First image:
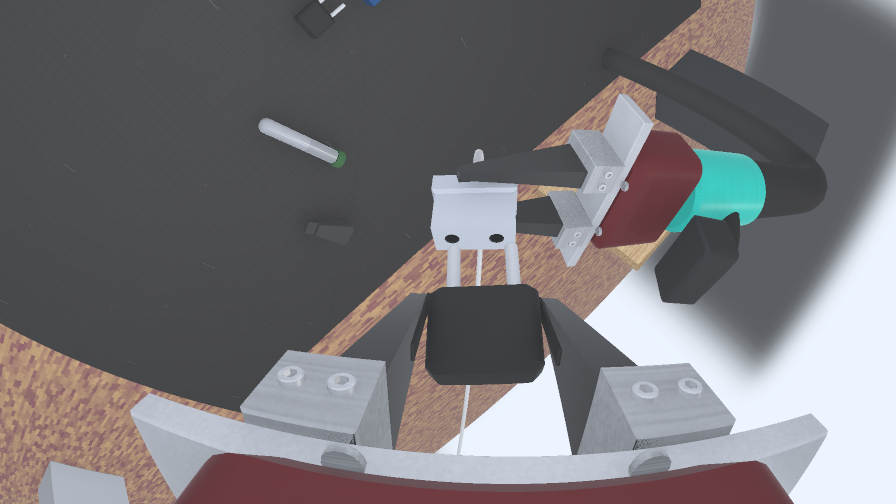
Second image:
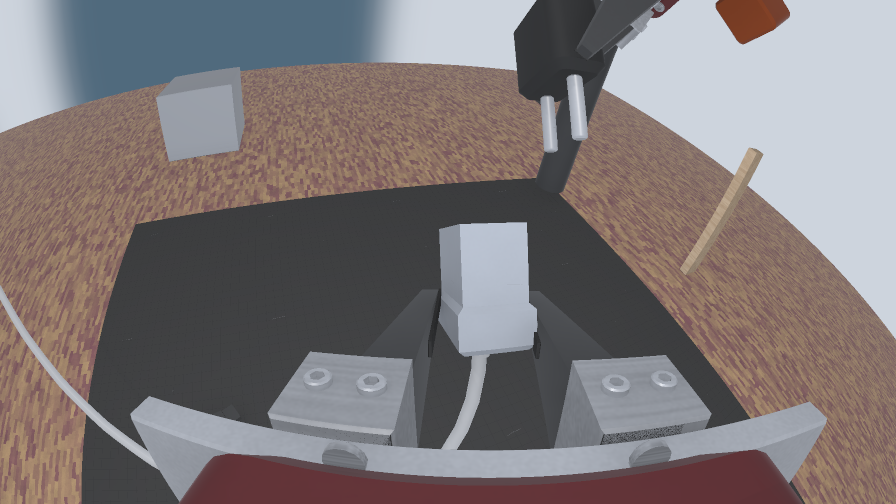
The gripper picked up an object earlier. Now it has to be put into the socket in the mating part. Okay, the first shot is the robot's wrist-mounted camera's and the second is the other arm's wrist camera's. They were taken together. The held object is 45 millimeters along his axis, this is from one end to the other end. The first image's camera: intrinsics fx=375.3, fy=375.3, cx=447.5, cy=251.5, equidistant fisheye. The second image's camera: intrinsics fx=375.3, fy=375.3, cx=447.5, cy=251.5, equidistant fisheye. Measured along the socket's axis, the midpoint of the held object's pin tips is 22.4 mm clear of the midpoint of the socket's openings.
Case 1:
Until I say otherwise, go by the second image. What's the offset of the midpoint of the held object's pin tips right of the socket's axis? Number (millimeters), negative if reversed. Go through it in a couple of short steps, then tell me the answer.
Tip at [564, 145], socket at [476, 226]
Gap along the axis ≈ 22.4 mm
Pushed straight in, it lands at [569, 223]
Its miss has a component of 93.4 px right
Scale that way ≈ 3.57 px/mm
Offset = 93.4 / 3.57 = 26.2 mm
Answer: 26.2
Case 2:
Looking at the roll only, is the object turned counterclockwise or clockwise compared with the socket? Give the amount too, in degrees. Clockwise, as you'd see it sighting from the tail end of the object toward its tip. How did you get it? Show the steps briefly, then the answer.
Across its tip, its midline runs from [558, 145] to [570, 146]
Matched to the socket, that would run from [558, 145] to [570, 146]
So it's rolled about 0°
Answer: 0 deg
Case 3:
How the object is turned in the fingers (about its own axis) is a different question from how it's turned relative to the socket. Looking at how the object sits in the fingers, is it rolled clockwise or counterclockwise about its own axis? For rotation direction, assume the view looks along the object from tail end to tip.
Counterclockwise
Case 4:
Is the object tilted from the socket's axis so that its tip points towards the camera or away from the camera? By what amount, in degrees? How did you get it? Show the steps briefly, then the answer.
Tip at [564, 145]
30 mm back along its center line: [555, 51]
If it were straight, that would be at [553, 53]
The difference has a component of 1.8 px towards the camera
At about 1.48 px/mm, that's 1.8 / 1.48 = 1.2 mm
Its tail end leans asin(1.2 / 30) = 2° that way, so its tip points away from the camera
Answer: 2 deg away
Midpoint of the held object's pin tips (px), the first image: [482, 246]
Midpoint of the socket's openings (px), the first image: [474, 238]
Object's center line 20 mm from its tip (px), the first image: [483, 300]
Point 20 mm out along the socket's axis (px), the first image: [472, 279]
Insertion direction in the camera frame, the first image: [0.07, -0.83, 0.56]
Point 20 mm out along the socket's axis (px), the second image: [473, 155]
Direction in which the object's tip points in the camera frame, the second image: [0.03, 1.00, 0.08]
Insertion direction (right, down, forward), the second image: [0.04, 1.00, 0.03]
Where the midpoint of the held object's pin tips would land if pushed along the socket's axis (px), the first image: [483, 197]
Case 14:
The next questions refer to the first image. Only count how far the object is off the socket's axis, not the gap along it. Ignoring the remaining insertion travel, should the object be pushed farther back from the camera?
Yes.
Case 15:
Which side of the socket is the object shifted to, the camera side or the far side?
The camera side, 26.3 mm.
